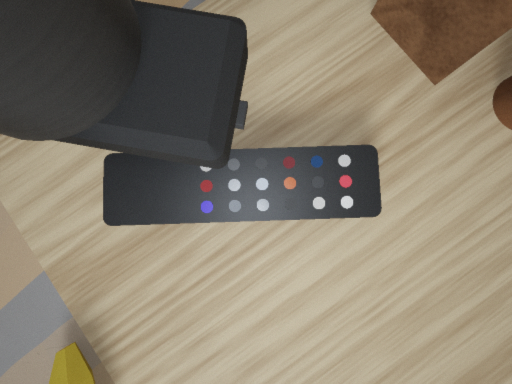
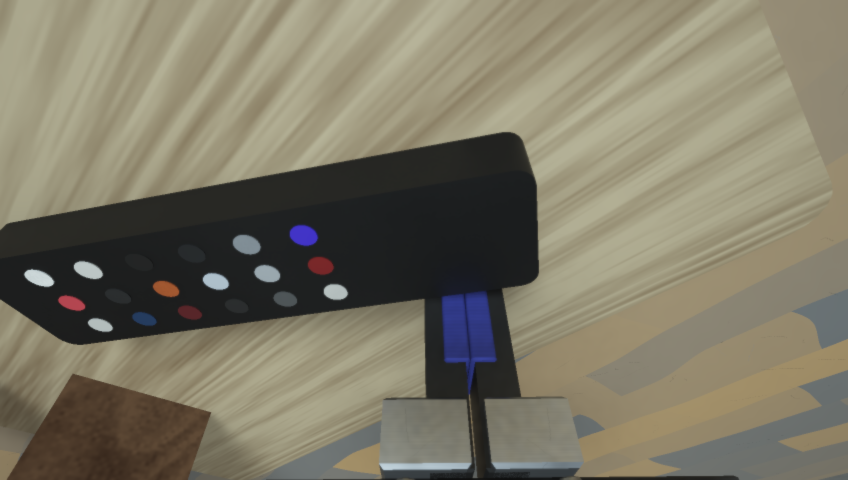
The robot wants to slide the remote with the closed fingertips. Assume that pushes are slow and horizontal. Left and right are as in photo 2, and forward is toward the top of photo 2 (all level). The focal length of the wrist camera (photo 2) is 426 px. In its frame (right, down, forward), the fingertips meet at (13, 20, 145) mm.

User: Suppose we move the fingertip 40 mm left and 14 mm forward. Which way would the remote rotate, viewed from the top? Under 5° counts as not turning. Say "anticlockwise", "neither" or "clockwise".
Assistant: anticlockwise

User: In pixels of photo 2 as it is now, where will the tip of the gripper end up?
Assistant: (336, 272)

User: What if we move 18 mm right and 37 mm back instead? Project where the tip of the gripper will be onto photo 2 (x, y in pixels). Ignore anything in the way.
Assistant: (499, 355)

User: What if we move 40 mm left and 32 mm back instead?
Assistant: (352, 350)
